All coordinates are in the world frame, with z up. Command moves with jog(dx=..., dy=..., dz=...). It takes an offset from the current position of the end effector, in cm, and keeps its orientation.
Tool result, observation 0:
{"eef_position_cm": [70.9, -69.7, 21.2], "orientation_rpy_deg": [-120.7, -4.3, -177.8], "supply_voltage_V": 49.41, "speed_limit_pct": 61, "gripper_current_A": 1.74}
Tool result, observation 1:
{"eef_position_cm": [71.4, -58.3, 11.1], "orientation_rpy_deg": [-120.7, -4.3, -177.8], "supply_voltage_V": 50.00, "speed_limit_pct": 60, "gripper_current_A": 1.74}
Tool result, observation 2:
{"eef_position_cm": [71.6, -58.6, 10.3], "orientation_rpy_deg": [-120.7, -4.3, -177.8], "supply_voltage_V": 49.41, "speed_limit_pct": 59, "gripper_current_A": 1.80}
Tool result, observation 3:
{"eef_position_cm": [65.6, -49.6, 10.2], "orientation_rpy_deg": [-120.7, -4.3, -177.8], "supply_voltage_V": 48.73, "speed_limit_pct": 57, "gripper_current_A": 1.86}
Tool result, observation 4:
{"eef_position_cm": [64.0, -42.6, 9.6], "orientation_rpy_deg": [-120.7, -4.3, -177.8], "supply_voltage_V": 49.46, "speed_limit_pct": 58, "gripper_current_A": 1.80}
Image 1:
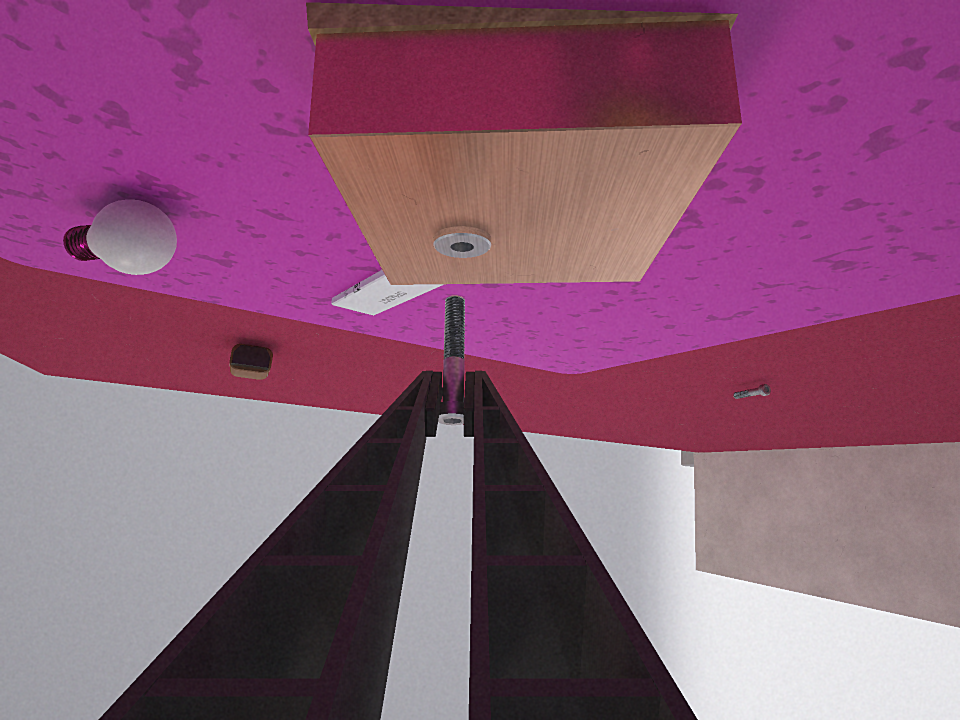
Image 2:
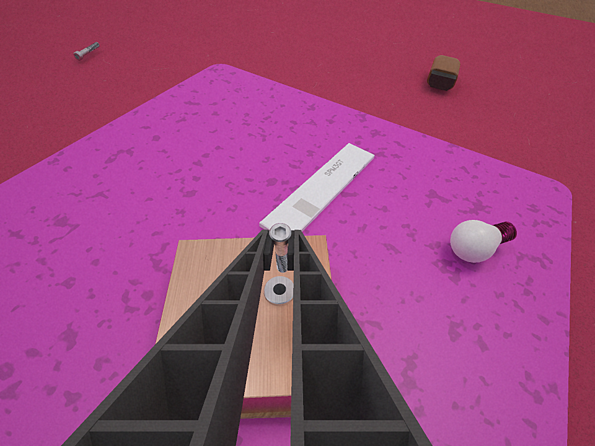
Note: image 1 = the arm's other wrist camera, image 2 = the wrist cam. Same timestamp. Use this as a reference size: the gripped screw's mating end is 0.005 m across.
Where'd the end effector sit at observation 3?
[65.6, -49.6, 10.2]
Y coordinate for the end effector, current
-42.6 cm
